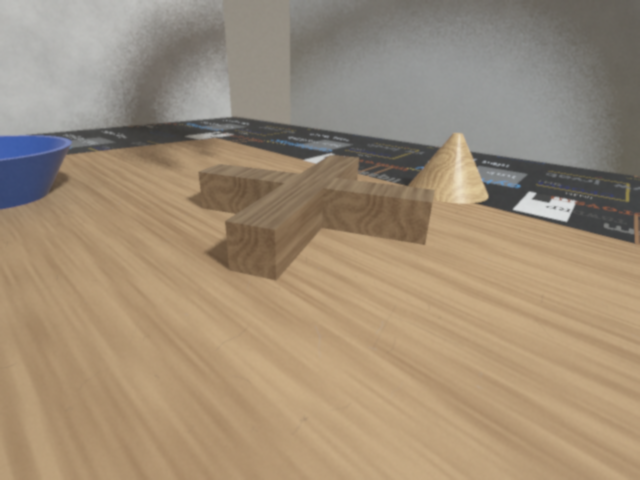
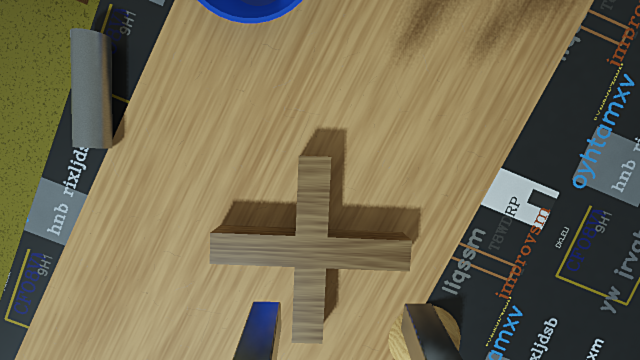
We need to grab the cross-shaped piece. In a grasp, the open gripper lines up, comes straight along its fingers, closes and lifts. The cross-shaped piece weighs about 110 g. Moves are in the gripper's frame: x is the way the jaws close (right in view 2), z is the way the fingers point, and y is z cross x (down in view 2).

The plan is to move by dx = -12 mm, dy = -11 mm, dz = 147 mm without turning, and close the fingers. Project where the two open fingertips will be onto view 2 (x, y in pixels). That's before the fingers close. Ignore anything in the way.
(287, 163) and (341, 164)

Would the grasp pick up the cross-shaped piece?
Yes

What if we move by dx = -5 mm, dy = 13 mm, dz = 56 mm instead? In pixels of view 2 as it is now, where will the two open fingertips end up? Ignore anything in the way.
(284, 254) and (363, 255)

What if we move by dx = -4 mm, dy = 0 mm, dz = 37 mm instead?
(280, 254) and (372, 256)

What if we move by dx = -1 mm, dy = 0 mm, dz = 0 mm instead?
(279, 315) and (400, 316)

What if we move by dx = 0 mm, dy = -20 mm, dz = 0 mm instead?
(279, 266) and (409, 268)

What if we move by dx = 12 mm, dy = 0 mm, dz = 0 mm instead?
(314, 315) and (435, 317)

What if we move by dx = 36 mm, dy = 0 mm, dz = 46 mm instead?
(363, 245) and (449, 246)

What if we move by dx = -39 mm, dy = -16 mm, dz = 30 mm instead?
(196, 231) and (298, 233)

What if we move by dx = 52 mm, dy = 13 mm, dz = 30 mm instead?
(400, 288) and (492, 289)
